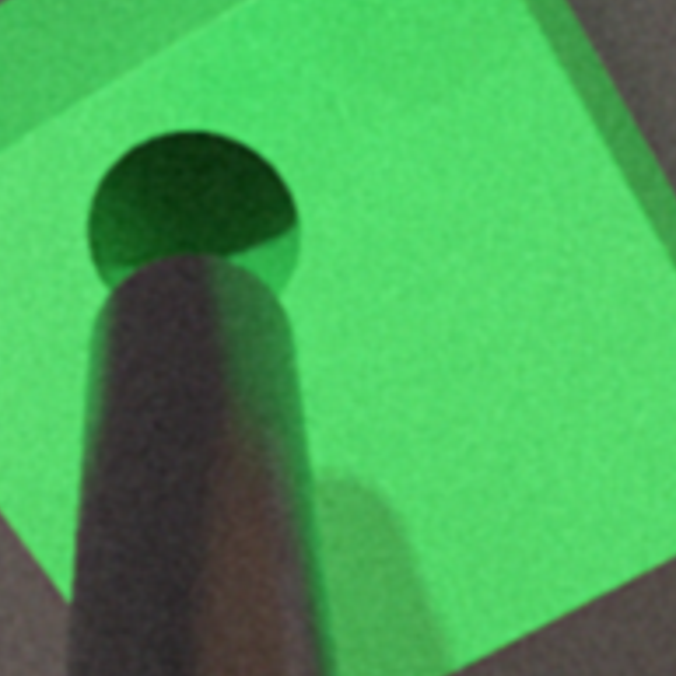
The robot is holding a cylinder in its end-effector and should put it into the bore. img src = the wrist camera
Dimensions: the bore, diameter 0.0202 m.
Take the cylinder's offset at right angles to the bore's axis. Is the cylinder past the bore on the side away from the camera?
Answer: No
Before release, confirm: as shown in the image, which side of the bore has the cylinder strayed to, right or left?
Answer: Right
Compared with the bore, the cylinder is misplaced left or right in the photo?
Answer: Right
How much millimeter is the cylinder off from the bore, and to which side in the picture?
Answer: 1.1 mm to the right
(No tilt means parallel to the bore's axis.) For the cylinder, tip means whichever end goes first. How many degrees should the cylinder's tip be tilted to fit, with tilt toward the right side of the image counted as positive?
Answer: 3°
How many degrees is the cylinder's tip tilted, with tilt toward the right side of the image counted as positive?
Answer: -3°
